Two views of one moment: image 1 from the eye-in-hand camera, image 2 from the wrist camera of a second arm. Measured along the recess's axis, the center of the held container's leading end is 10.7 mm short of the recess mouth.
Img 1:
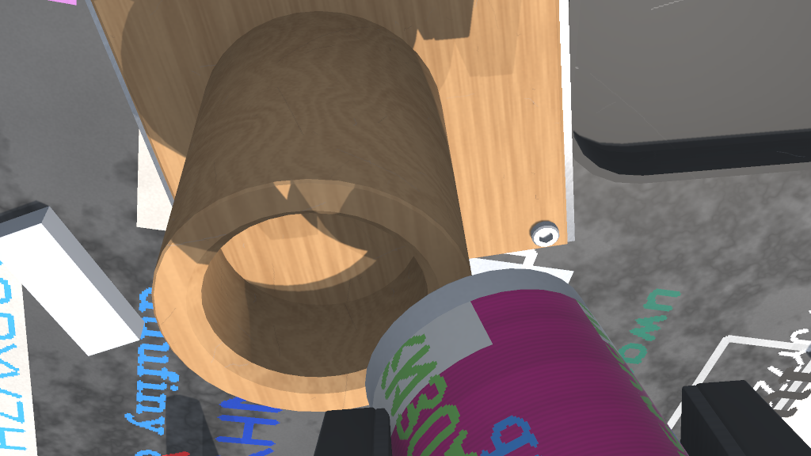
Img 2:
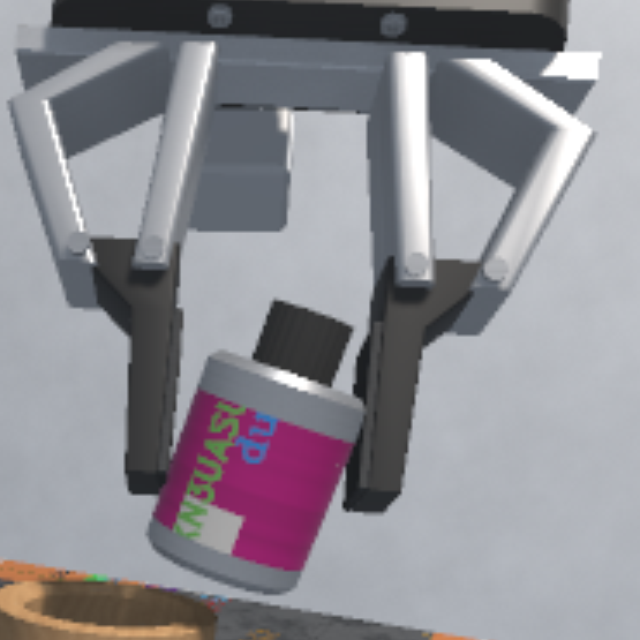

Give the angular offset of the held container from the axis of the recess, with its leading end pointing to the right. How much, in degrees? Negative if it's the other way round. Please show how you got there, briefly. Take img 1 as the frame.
Leading end at (474, 350)
10 mm back along its center line: (500, 402)
If it were straight, that would be at (483, 404)
The difference has a component of 17.1 px to the right
At about 7.34 px/mm, that's 17.1 / 7.34 = 2.3 mm
Its tail end leans asin(2.3 / 10) = 13° that way, so its leading end points to the left
Final answer: -13
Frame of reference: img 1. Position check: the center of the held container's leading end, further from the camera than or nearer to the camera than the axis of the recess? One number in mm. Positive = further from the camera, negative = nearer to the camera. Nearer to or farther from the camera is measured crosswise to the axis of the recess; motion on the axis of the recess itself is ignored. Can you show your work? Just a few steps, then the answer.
Img 1: leading end at (474, 350), recess at (315, 311)
Img 2: leading end at (217, 567), recess at (104, 603)
Let g be the gap along the axis, d the offset away from img 1's camera, and s the offset to the right in img 1
s ≈ 23.5 mm
In img 1 it looks 4.9 mm out along the axis: 0.7 g + 0.71 d - 0.09 s = 4.9
In img 2 it looks 9.9 mm out along the axis: 0.97 g - 0.23 d - 0.03 s = 9.9
Solving: g = 10.8 mm, d = -0.7 mm
Final answer: -0.7
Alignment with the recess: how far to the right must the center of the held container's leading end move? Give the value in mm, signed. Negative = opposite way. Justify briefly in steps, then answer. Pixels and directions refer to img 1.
Leading end at (474, 350), recess at (315, 311)
Gap along the axis ≈ 10.7 mm
Pushed straight in, it lands at (466, 299)
Its miss has a component of 151.2 px to the right
Scale that way ≈ 6.44 px/mm
Offset = 151.2 / 6.44 = 23.5 mm
Final answer: -23.5
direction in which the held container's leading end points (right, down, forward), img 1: [-0.29, -0.59, 0.75]
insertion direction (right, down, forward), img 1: [-0.06, -0.62, 0.78]
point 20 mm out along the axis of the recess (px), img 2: (112, 512)
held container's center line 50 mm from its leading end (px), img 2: (306, 332)
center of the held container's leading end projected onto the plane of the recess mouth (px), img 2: (211, 616)
